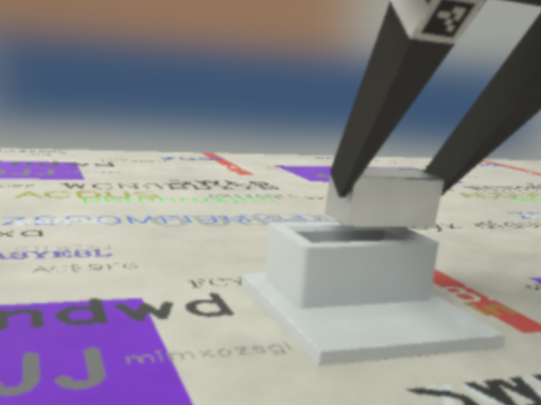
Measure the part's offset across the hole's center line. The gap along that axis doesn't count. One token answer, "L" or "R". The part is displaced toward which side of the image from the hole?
R

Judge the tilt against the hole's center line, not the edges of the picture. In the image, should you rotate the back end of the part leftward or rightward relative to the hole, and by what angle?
Leftward, 3°
